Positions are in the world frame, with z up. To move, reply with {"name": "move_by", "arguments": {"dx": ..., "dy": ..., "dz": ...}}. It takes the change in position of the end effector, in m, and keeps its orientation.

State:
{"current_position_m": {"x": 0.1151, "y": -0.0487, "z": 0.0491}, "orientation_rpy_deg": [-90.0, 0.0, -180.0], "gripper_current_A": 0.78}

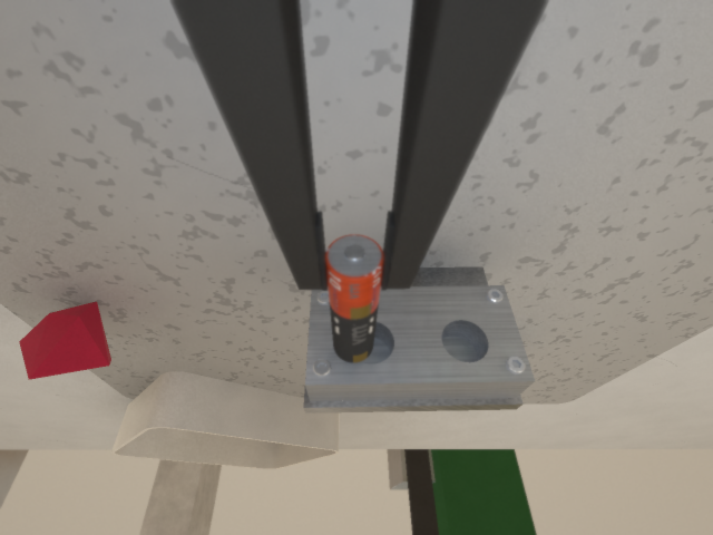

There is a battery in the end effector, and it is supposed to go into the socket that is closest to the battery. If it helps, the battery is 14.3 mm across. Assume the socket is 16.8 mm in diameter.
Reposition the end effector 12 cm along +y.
{"name": "move_by", "arguments": {"dx": 0.0000, "dy": 0.1200, "dz": 0.0000}}
